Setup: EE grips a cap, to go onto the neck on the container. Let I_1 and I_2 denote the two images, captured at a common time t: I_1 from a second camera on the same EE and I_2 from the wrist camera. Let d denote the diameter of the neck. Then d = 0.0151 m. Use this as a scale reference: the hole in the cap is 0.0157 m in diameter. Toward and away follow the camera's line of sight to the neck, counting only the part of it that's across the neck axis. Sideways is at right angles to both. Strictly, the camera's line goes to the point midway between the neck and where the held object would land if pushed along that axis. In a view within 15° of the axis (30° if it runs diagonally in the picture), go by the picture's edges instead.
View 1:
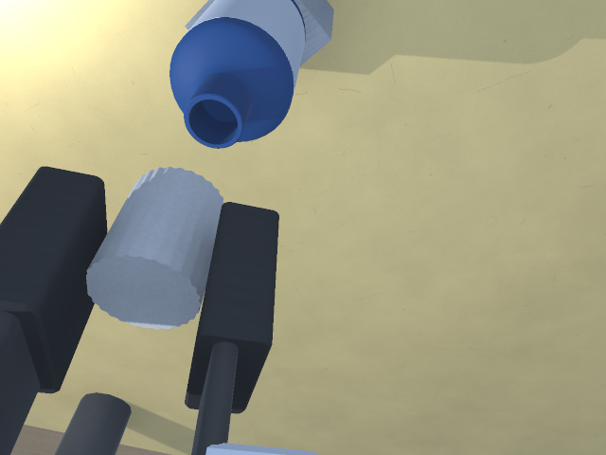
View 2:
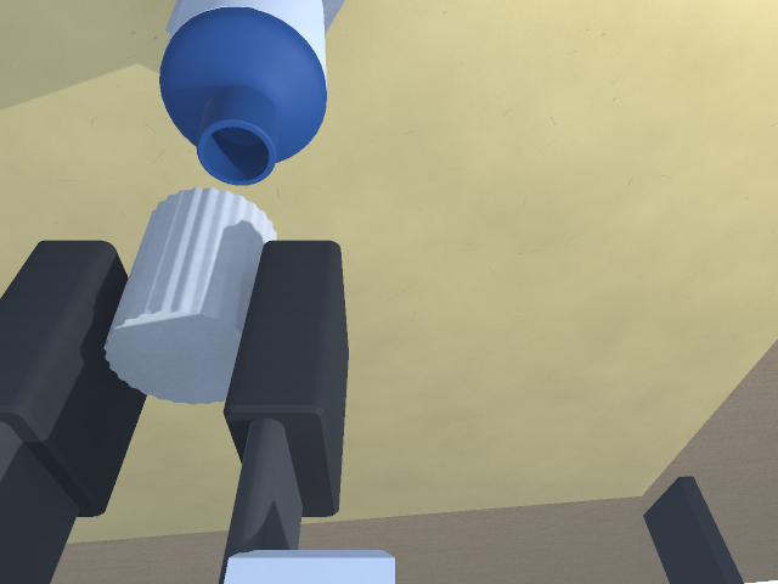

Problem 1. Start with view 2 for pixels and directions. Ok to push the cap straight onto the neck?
Not yet. Tilt the cap's tail end 2° right, pivoting on its leading end. Shift the cap 2 mm right and 4 mm farther from the camera. Then guide it straight on.
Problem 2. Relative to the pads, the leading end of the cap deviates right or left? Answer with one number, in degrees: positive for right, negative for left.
-4
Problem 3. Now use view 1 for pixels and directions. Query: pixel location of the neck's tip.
[213, 122]
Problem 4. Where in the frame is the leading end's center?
[179, 205]
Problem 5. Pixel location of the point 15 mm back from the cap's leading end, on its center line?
[158, 257]
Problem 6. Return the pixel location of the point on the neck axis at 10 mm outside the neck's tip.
[203, 142]
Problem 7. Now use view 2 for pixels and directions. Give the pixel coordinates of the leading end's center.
[214, 238]
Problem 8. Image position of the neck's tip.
[236, 155]
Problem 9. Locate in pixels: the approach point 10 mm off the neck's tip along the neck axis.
[232, 186]
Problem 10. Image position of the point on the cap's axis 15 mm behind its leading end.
[198, 310]
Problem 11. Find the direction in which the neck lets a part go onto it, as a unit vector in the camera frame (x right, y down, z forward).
[-0.09, -0.73, 0.67]
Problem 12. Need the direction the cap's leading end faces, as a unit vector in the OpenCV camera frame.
[-0.06, -0.72, 0.69]
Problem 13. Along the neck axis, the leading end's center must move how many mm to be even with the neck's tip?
29 mm
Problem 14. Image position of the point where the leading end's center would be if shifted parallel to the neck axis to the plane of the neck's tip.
[231, 136]
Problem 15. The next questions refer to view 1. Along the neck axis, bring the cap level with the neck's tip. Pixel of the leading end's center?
[212, 137]
